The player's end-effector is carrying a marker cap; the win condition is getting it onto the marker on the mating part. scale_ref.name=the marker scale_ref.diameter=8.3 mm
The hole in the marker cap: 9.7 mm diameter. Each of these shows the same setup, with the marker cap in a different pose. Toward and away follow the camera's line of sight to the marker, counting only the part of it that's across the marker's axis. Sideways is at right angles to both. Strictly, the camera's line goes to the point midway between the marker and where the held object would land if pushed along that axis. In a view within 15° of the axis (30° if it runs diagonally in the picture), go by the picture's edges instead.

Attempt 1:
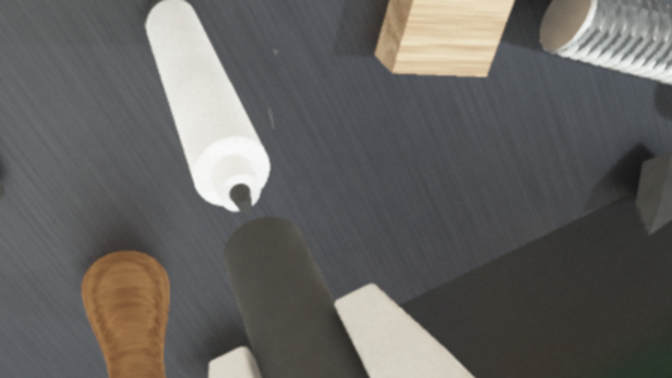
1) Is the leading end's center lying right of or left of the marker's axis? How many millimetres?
0.0 mm
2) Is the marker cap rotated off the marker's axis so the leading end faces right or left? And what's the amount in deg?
0.0 degrees
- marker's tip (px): (245, 206)
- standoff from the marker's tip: 15.4 mm

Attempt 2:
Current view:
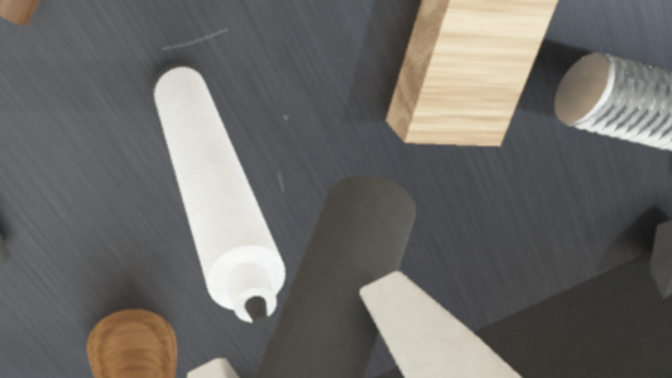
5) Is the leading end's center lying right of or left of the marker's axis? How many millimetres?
23.1 mm right
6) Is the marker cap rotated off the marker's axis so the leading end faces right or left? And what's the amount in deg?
33.3 degrees right
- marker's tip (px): (261, 322)
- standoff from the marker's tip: 4.2 mm

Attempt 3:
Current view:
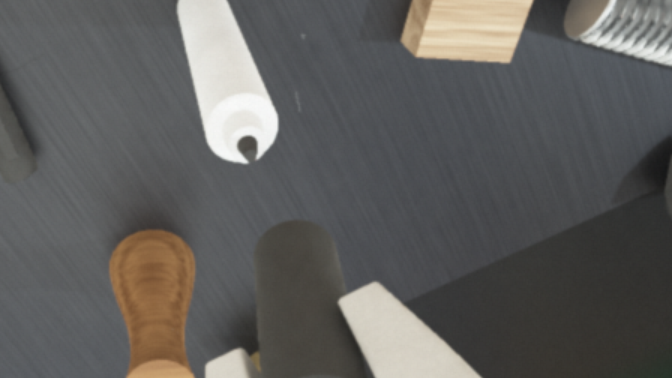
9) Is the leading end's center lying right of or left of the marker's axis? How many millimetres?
1.5 mm right
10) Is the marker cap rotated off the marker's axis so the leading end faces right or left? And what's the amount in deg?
5.0 degrees right
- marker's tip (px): (250, 156)
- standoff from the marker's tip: 29.4 mm
